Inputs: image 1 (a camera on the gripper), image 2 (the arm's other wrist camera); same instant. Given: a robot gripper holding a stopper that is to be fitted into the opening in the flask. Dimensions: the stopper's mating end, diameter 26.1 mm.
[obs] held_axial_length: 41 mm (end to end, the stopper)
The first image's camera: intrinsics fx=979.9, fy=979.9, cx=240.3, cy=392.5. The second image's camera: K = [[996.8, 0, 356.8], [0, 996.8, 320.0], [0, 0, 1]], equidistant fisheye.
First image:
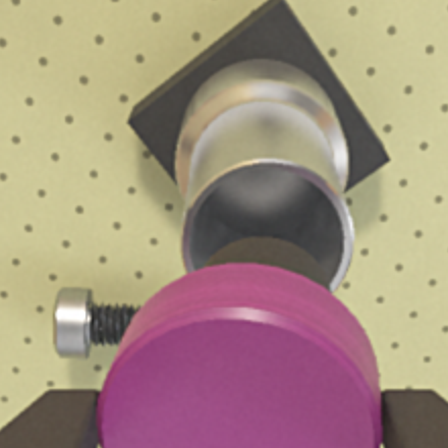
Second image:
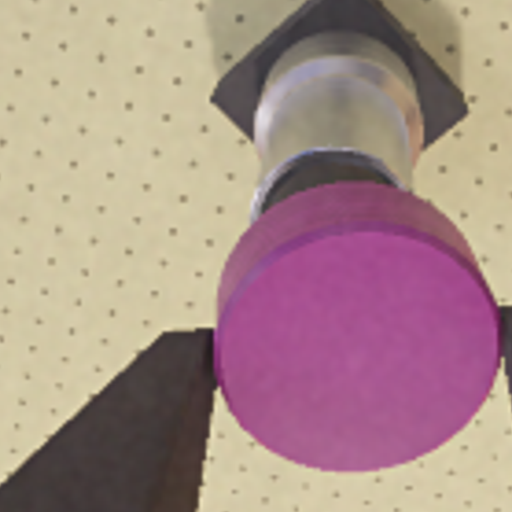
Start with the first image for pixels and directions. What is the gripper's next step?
Swing the stopper's back end 6 degrees right, pivoting on its tip. Shift the stopper 1.2 mm right and 5.2 mm toward the camera. Then slide it straight in.
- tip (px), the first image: x=263, y=301
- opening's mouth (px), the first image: x=266, y=245
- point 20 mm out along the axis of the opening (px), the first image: x=270, y=292
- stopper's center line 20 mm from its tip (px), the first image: x=251, y=360
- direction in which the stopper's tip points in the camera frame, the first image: [0.10, -0.51, 0.86]
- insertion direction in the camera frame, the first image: [0.00, -0.49, 0.87]
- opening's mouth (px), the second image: x=334, y=227
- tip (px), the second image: x=334, y=228
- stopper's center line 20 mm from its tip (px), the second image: x=345, y=284
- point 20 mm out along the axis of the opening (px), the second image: x=331, y=282
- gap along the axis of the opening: 11.7 mm
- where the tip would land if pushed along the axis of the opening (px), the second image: x=335, y=199
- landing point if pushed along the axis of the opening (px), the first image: x=261, y=274

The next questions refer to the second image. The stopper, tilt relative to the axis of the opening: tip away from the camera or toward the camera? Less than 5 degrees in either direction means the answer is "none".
none
